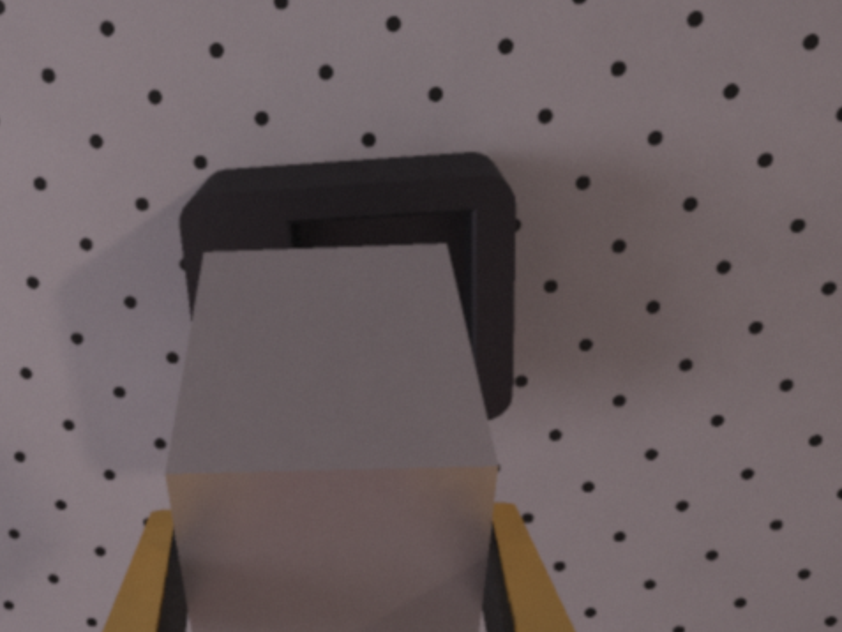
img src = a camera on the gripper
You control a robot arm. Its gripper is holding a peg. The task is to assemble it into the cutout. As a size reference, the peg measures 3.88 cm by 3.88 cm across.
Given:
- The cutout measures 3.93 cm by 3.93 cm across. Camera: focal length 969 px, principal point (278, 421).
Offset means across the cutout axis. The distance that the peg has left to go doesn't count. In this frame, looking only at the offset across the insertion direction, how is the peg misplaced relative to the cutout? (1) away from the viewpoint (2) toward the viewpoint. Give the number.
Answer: 2
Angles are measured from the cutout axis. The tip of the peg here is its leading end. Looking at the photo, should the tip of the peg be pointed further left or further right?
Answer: It should be pointed further right.
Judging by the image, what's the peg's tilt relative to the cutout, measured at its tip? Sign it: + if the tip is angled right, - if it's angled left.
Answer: -4°
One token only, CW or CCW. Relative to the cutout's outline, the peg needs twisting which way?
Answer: CCW
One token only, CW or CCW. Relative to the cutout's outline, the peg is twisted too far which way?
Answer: CW
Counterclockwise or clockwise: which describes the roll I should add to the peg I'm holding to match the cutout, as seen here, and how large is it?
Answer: Counterclockwise, 3°.
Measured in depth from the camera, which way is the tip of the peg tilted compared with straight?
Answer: Toward the camera
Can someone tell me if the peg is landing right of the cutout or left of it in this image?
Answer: It's landing left of it.
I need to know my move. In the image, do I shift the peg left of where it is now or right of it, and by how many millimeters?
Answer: Right of it, 10.6 mm
